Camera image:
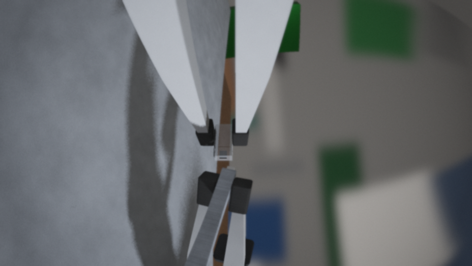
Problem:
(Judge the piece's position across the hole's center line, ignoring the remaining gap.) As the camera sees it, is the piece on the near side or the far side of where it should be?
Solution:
the near side
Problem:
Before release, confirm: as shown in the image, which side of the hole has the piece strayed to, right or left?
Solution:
Right
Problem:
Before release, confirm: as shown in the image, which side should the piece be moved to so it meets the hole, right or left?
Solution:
Left
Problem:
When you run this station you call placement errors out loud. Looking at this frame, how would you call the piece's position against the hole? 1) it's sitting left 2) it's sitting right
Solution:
2
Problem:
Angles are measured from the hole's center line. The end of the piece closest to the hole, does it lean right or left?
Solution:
It leans right.
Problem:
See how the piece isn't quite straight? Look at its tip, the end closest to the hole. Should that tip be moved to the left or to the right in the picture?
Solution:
Left
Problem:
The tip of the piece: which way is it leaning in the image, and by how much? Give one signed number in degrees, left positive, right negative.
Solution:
-13°
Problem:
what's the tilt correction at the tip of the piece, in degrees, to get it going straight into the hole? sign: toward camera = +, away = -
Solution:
+28°
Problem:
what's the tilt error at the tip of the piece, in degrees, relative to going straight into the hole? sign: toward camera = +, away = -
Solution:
-28°
